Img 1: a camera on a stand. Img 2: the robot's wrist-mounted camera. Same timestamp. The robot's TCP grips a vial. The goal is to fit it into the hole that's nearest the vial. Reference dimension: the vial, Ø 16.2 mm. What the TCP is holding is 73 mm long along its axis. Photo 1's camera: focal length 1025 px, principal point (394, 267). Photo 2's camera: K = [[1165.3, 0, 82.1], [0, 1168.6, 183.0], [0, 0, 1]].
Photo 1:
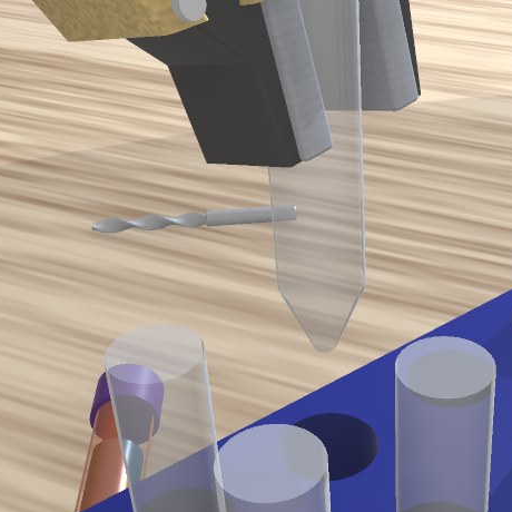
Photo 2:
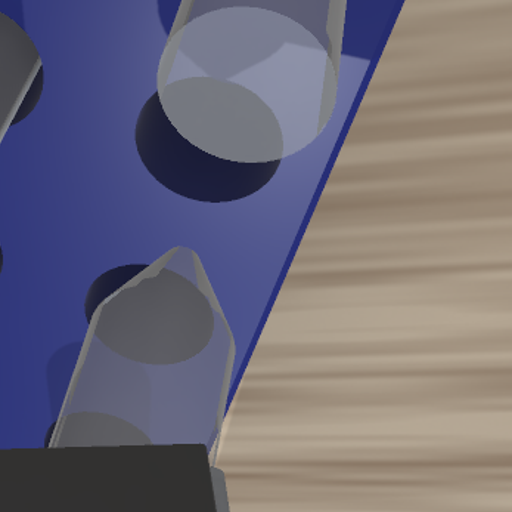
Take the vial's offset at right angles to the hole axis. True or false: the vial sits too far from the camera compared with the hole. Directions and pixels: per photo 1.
True
